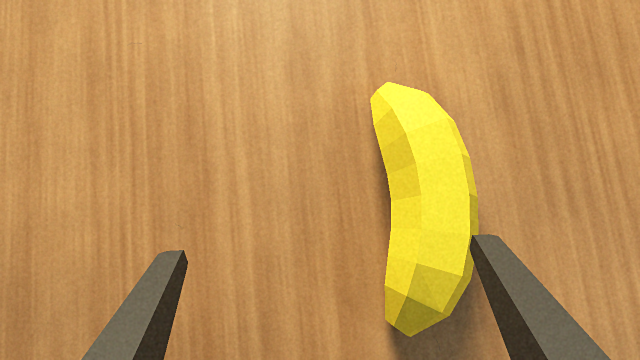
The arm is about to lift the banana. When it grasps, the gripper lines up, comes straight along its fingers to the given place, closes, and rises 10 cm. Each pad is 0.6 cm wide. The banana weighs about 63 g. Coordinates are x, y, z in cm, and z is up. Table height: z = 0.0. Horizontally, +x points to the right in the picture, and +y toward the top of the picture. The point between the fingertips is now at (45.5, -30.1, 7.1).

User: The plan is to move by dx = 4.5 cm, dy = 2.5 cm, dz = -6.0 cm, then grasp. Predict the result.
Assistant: It's held firmly, and lifts cleanly.
